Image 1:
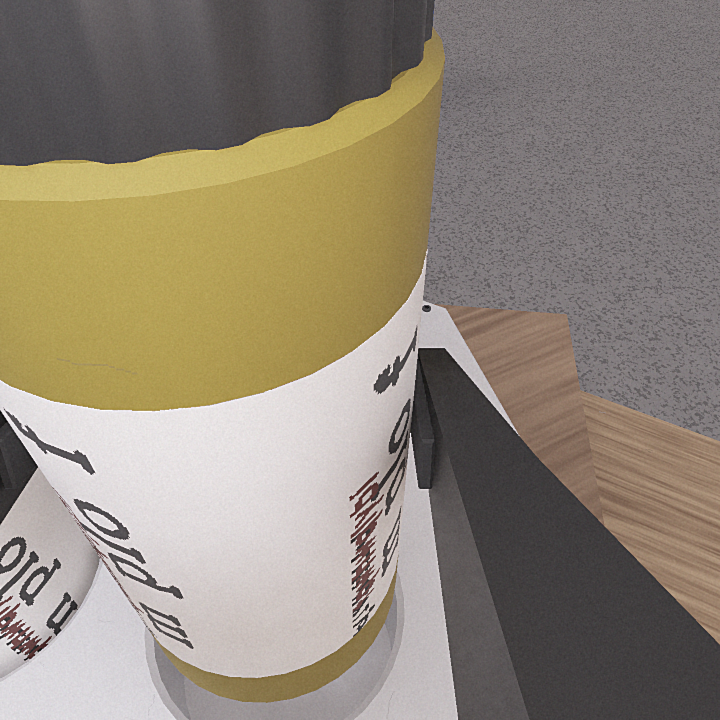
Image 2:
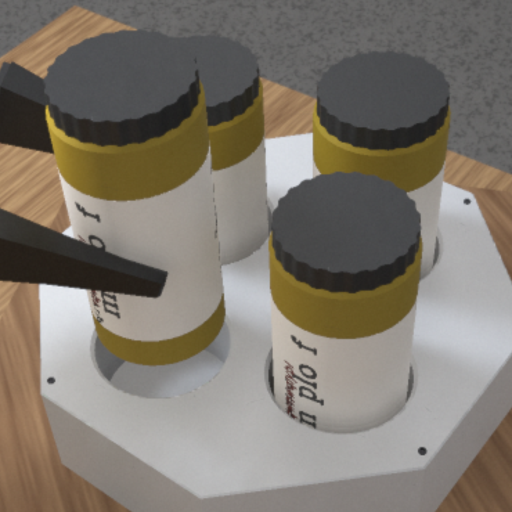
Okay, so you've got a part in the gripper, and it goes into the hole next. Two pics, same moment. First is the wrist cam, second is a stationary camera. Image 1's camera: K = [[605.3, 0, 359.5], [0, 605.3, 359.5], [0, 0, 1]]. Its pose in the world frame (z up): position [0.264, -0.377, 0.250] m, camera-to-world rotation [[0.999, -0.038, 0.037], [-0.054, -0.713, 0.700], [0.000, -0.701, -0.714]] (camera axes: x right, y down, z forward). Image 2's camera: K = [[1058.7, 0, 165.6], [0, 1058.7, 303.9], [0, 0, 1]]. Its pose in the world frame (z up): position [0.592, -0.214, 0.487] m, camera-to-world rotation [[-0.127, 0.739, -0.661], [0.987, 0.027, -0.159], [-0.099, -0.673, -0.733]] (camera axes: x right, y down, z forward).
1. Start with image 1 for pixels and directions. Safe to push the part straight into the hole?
Yes. It's lined up and straight, so push it straight in.
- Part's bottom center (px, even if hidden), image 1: (274, 570)
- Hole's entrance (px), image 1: (276, 605)
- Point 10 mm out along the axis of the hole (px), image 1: (272, 591)
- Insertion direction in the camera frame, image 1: [0.00, 0.70, 0.71]
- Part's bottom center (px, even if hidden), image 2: (160, 317)
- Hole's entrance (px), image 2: (161, 340)
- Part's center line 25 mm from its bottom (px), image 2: (154, 283)
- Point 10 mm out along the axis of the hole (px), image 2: (159, 328)
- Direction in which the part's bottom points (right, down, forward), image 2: [0.11, 0.67, 0.73]
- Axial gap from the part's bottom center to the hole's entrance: 1.99 cm
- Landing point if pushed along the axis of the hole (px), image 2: (164, 343)
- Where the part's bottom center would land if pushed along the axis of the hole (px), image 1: (281, 600)
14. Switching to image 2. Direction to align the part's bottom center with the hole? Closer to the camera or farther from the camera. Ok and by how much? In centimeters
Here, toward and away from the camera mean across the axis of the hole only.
0.17 cm farther
